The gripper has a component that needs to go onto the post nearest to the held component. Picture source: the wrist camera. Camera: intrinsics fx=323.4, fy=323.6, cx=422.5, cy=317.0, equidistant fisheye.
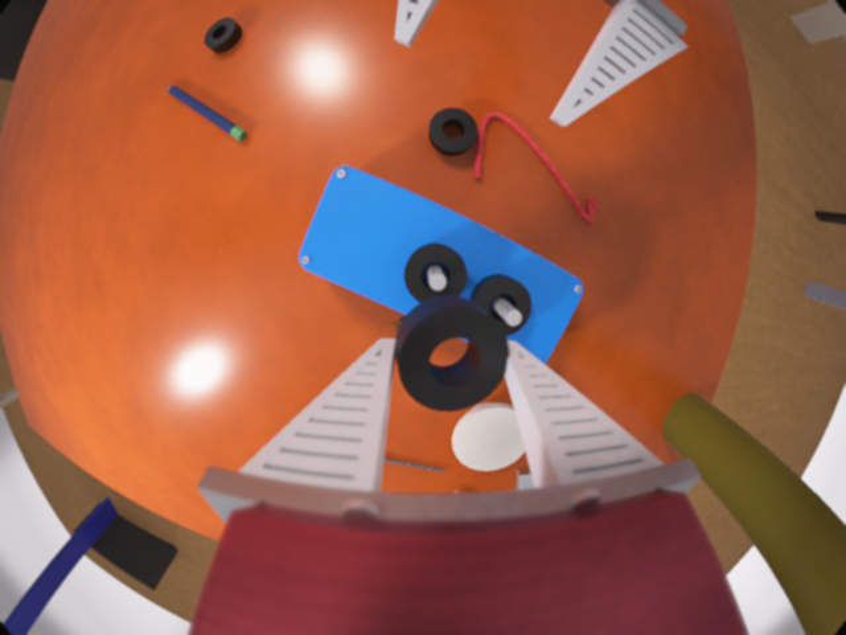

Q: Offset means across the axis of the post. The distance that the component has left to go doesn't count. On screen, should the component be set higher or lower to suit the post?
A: higher
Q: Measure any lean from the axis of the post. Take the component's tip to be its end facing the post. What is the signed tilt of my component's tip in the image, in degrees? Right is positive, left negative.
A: -8°
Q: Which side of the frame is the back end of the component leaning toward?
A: Right
